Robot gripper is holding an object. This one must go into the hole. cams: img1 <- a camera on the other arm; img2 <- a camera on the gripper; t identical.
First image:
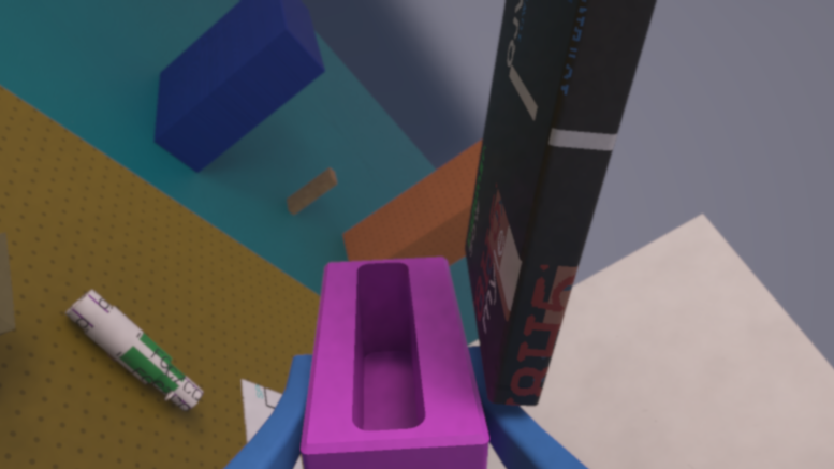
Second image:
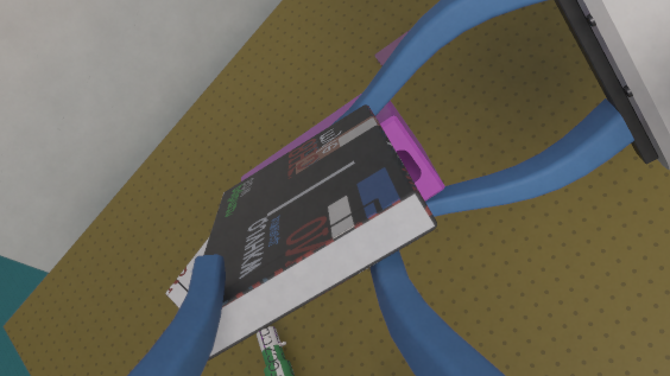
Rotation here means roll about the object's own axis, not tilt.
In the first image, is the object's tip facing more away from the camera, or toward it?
away
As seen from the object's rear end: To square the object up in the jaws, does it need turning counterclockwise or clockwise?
clockwise
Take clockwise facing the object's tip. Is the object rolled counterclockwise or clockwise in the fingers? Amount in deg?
clockwise, 30°
